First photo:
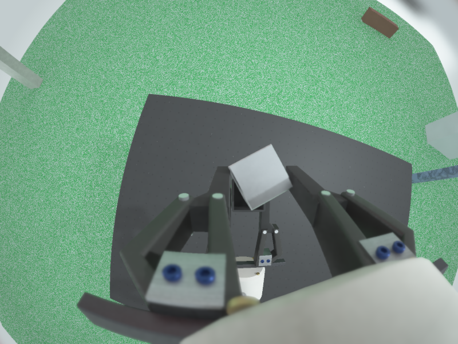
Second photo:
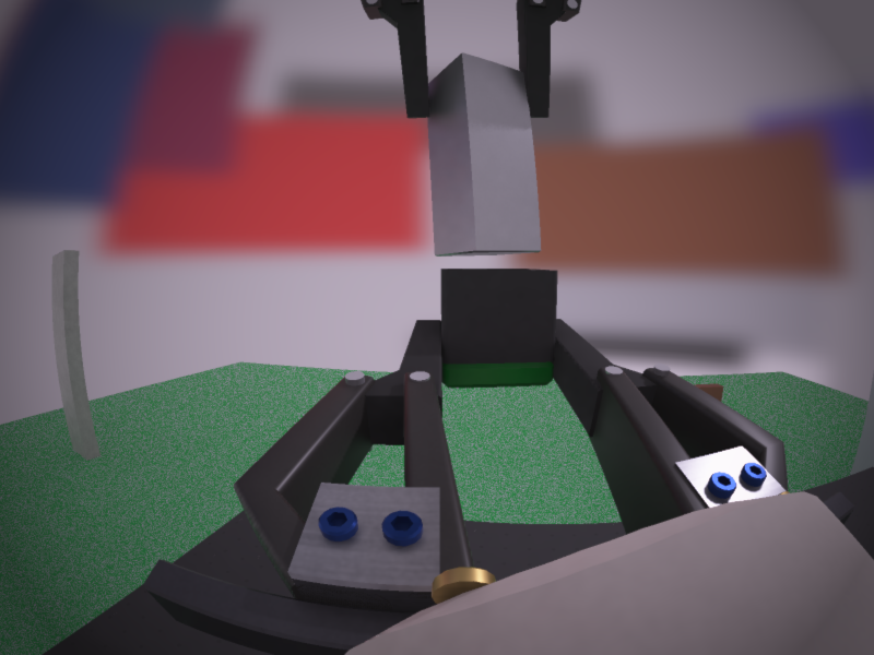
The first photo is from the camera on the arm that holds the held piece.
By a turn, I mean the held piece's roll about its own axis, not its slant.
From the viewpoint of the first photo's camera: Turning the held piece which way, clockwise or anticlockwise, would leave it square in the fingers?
Clockwise
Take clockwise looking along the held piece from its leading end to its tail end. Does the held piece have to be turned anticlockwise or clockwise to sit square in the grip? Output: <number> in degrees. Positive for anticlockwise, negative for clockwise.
28
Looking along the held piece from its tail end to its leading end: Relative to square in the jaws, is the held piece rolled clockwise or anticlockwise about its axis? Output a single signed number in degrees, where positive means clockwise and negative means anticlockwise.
-28
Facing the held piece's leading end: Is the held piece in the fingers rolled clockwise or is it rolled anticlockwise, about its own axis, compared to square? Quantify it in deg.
Clockwise, 28°
